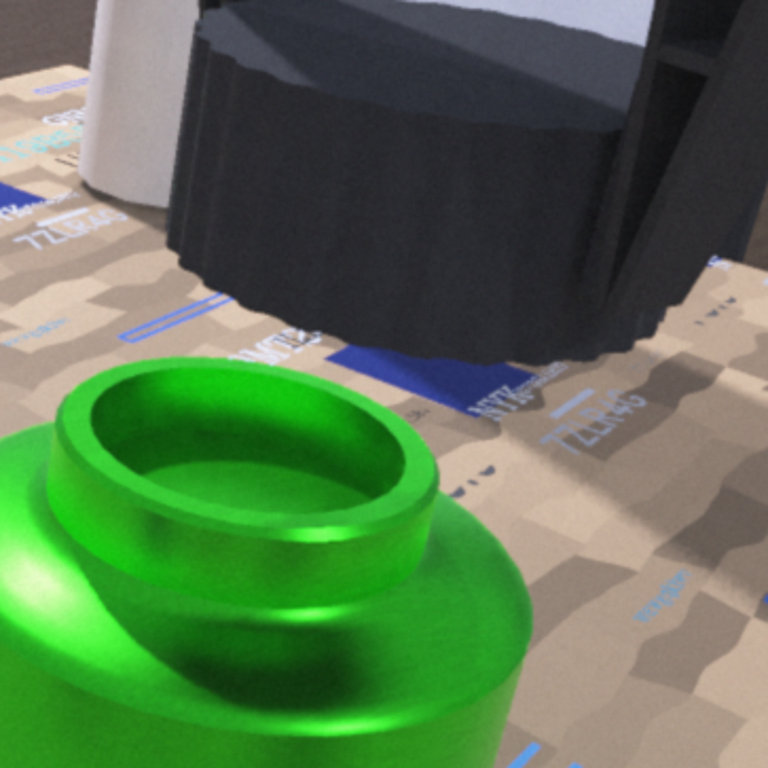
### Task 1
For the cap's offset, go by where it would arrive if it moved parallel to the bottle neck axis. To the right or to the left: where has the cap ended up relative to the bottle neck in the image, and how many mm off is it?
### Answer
To the right, 15.0 mm

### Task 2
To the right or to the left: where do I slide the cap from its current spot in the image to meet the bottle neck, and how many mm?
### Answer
To the left, 15.0 mm

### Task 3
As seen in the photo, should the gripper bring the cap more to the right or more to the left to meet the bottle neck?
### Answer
It should bring it more to the left.

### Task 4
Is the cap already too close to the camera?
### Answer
Yes

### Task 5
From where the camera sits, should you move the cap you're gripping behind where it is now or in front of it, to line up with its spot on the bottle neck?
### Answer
Behind
